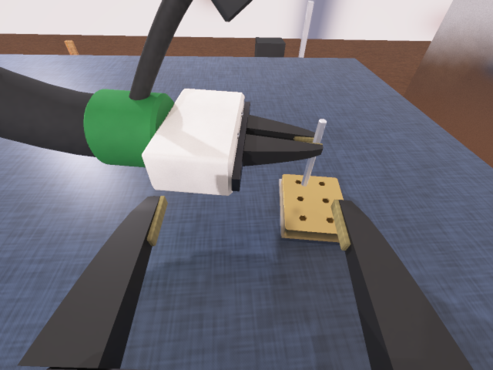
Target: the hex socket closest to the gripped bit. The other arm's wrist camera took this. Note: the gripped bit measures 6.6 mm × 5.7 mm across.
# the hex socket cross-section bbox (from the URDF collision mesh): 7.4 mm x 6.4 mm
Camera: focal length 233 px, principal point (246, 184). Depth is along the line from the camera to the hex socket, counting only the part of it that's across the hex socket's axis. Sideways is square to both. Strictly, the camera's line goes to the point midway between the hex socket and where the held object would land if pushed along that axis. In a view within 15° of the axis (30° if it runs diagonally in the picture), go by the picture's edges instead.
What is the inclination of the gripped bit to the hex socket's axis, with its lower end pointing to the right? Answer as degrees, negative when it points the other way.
0

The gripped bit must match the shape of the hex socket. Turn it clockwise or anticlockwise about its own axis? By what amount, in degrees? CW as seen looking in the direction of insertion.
Hard to tell from this view: probably between 29° clockwise and 24° anticlockwise. I'd look again from closer, or from another side.

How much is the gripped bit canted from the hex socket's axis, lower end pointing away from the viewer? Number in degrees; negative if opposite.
0
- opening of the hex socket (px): (300, 198)
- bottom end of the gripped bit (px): (304, 184)
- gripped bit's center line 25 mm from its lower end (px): (309, 166)
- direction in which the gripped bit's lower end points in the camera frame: [-0.03, 0.71, 0.70]
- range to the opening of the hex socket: 26.1 cm
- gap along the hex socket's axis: 0.0210 m
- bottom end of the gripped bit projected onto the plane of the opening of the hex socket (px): (300, 198)
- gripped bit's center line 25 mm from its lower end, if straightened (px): (309, 166)
